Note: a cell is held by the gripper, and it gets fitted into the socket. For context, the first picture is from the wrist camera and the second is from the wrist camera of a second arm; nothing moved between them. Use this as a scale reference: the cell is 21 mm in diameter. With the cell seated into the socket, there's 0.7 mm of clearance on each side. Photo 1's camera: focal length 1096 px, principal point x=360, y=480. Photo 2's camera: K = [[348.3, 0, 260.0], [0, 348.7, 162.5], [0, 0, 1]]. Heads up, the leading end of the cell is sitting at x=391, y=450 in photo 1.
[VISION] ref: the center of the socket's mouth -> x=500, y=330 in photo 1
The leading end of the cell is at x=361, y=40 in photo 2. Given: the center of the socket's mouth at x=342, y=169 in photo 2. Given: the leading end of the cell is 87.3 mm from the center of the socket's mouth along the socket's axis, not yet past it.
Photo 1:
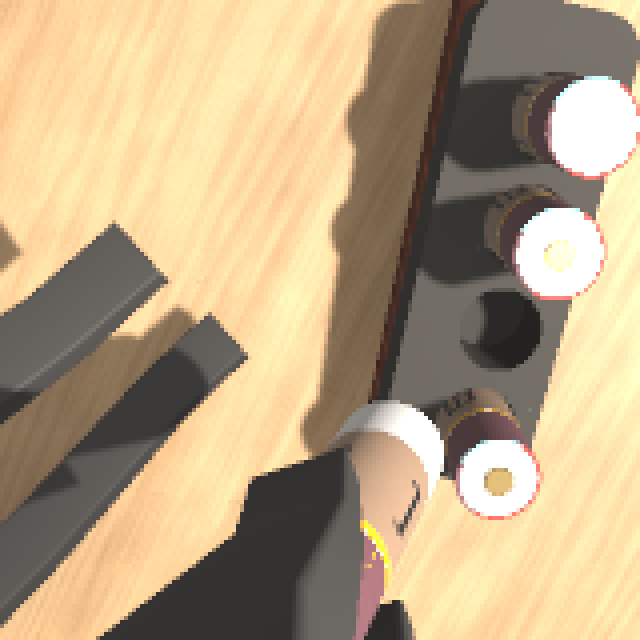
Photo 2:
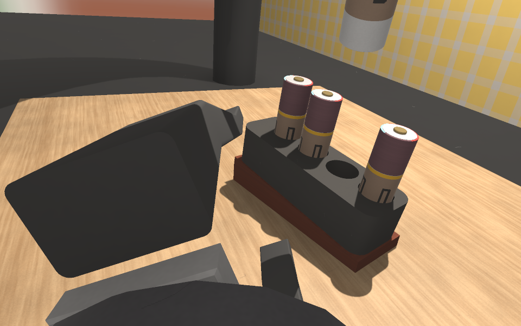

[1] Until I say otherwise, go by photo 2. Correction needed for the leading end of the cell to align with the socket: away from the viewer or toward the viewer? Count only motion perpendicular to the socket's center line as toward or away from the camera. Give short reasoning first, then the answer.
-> Photo 2: tip at x=361, y=40, socket at x=342, y=169
Photo 1: tip at x=391, y=450, socket at x=500, y=330
Let g be the gap along the axis, d the offset away from photo 2's camera, and s the offset to the right in photo 2
s ≈ -9.9 mm
In photo 2 it looks 59.3 mm out along the axis: 0.87 g + 0.49 d + 0.01 s = 59.3
In photo 1 it looks -30.2 mm across the axis (right is positive): 0.97 d - 0.23 s = -30.2
Solving: g = 87.1 mm, d = -33.5 mm
Answer: Away
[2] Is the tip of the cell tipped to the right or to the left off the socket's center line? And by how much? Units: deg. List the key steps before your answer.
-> Tip at x=361, y=40
10 mm back along its center line: x=366, y=19
If it were straight, that would be at x=368, y=18
The difference has a component of 0.7 px to the left
At about 2.29 px/mm, that's 0.7 / 2.29 = 0.3 mm
Its back end leans asin(0.3 / 10) = 2° that way, so its tip points to the right
Answer: 2° right
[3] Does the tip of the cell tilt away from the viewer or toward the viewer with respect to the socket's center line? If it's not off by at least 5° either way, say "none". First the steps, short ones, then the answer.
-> If it were straight, the cell would be seen about 80° from end-on
It's seen about 63° from end-on
Its back end leans 80 - 63 = 17° toward the viewer, so its tip points away from the viewer
Answer: Away
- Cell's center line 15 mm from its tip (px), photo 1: x=372, y=483
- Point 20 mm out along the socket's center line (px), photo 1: x=512, y=348
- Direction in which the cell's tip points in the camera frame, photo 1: [0.26, -0.42, 0.87]
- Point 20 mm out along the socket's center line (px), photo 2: x=350, y=143
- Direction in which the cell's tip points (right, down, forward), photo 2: [-0.01, 0.67, 0.74]
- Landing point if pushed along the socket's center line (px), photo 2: x=318, y=191
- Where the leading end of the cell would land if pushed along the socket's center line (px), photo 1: x=371, y=342
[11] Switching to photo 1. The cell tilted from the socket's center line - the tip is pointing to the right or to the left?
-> Right
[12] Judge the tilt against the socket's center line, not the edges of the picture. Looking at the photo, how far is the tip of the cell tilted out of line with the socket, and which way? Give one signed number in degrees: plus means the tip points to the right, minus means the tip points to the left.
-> 17°
